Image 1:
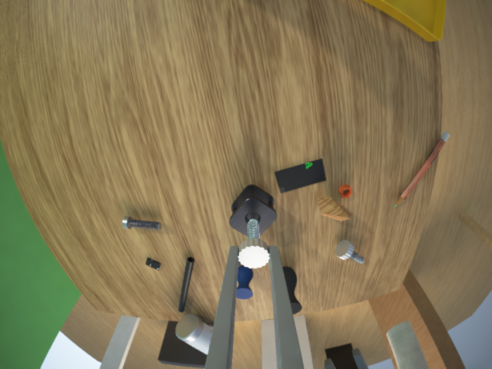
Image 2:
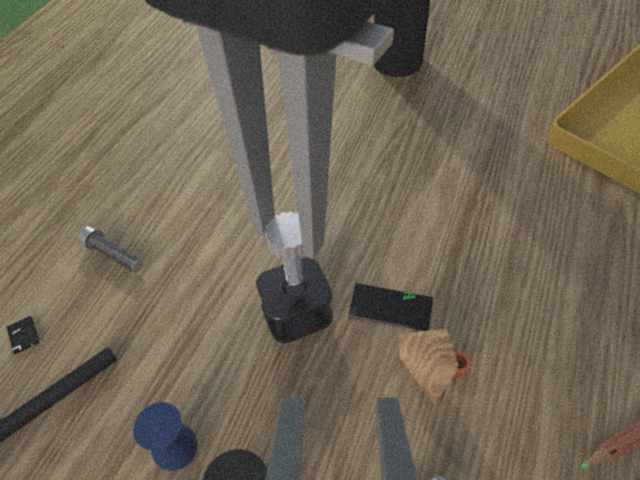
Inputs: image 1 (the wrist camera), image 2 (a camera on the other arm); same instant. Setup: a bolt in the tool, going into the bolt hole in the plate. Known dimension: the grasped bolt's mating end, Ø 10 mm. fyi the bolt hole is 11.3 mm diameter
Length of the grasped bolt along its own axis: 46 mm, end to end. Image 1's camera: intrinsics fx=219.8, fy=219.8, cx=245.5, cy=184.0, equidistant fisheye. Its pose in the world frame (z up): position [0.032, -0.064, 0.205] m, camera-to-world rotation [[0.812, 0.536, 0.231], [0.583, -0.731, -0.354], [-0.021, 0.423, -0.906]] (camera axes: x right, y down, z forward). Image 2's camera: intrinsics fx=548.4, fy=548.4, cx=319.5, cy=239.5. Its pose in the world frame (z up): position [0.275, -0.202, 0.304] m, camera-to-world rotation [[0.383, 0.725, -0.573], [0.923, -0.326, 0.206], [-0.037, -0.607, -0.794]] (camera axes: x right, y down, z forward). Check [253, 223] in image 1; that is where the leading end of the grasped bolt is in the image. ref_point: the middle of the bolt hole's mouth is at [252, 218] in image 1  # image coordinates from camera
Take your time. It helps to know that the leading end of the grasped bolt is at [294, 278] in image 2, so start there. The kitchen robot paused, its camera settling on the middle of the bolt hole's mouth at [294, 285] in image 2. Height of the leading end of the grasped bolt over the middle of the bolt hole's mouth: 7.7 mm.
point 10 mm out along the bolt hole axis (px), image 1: [252, 224]
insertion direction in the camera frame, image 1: [0.02, -0.42, 0.91]
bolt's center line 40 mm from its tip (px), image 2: [289, 236]
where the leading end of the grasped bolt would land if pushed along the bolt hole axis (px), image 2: [295, 285]
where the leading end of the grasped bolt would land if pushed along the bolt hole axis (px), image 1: [253, 218]
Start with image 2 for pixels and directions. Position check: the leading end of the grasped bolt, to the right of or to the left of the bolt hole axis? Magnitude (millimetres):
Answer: right, 0.6 mm
